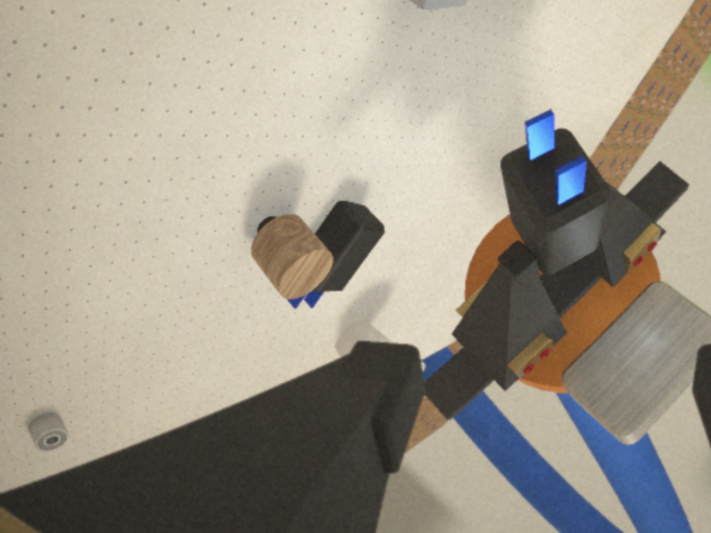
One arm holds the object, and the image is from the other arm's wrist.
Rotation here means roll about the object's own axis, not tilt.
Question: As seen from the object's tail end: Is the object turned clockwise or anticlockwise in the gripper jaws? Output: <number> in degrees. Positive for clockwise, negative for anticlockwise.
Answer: -14
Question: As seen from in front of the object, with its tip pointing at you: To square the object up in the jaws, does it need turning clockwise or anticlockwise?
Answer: anticlockwise
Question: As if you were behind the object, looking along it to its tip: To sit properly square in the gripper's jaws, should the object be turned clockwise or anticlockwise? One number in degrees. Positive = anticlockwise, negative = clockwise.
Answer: -14
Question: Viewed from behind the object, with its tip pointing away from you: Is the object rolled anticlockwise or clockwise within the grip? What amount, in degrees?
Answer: 14° anticlockwise
